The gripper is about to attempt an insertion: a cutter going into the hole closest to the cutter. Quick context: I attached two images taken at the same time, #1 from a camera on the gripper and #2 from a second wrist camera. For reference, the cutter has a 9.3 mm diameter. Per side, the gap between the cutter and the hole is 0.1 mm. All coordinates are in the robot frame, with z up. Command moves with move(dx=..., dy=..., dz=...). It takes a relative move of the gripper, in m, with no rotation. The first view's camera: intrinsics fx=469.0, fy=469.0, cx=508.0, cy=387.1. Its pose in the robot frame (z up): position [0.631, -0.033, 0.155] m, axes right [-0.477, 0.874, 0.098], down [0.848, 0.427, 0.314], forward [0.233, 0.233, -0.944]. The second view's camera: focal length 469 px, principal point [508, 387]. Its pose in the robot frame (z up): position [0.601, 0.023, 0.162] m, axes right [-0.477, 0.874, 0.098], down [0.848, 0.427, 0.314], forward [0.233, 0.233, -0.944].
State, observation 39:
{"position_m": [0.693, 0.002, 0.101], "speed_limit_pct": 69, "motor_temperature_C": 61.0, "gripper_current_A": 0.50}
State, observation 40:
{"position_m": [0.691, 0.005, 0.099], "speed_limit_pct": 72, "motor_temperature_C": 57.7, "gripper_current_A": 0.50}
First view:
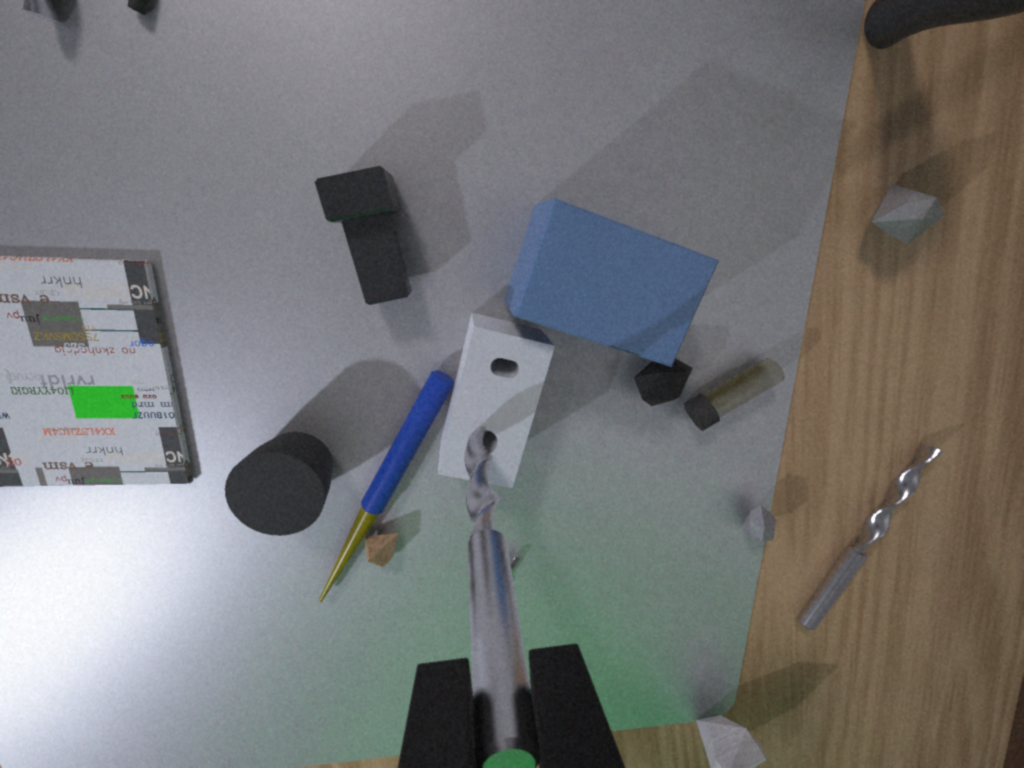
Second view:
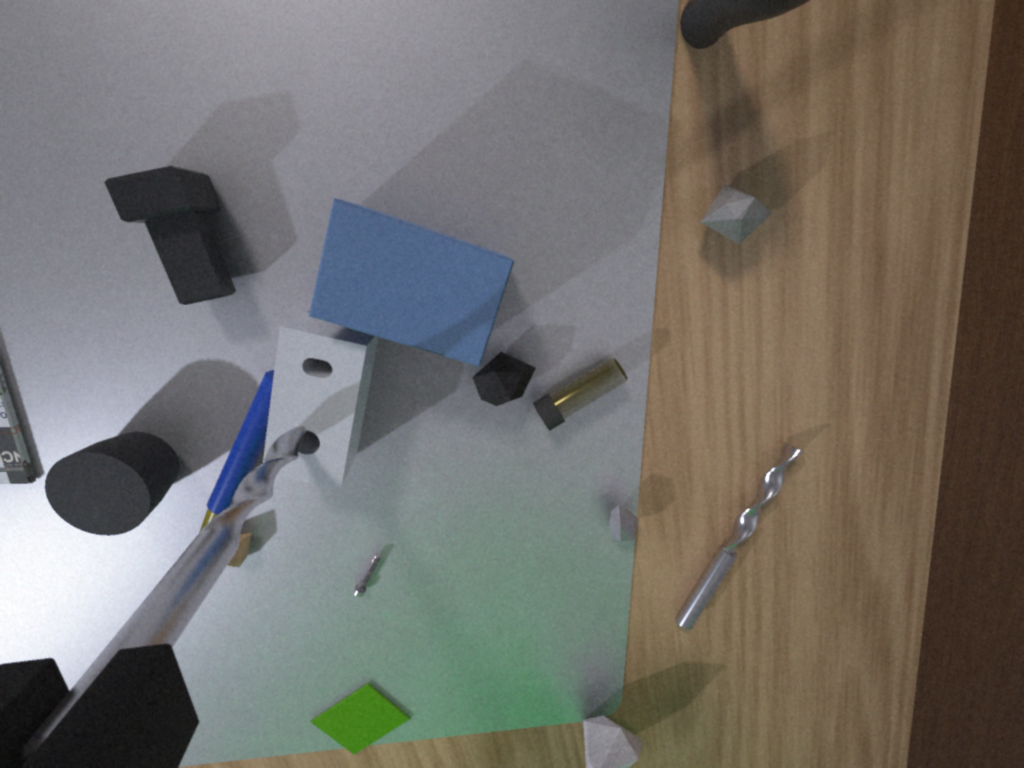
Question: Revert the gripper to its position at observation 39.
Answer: move(dx=0.002, dy=-0.003, dz=0.002)
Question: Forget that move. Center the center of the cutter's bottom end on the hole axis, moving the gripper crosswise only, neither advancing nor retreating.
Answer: move(dx=0.001, dy=0.004, dz=0.000)
